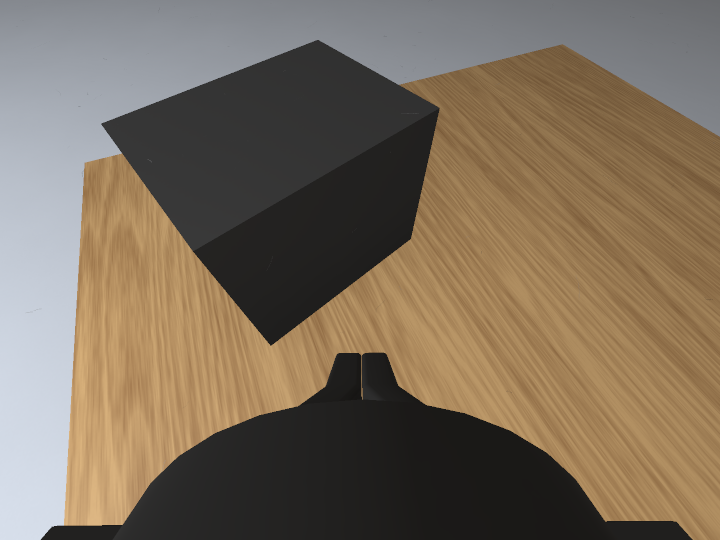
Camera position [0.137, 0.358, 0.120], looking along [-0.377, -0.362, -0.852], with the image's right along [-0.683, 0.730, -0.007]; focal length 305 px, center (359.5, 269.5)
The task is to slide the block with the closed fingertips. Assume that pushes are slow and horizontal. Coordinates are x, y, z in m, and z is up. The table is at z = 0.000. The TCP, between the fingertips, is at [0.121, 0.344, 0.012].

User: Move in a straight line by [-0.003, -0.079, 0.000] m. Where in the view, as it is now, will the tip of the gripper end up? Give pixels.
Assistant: [233, 247]

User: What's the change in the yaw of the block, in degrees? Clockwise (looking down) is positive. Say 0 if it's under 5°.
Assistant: 48

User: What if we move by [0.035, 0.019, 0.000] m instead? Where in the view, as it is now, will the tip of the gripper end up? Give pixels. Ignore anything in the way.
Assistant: [323, 531]

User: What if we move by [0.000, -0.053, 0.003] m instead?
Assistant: [262, 284]

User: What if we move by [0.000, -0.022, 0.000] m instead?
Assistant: [318, 340]
